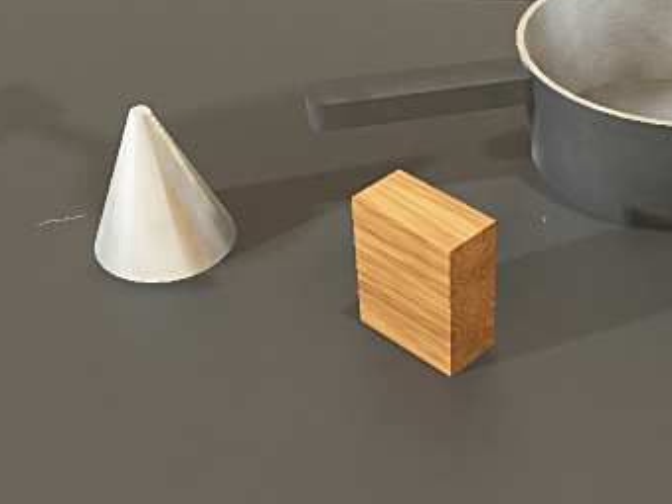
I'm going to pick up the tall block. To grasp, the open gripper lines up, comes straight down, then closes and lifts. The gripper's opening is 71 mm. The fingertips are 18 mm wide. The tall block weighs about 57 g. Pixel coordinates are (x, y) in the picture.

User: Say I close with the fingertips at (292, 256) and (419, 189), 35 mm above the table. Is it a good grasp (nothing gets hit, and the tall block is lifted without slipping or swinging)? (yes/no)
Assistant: no
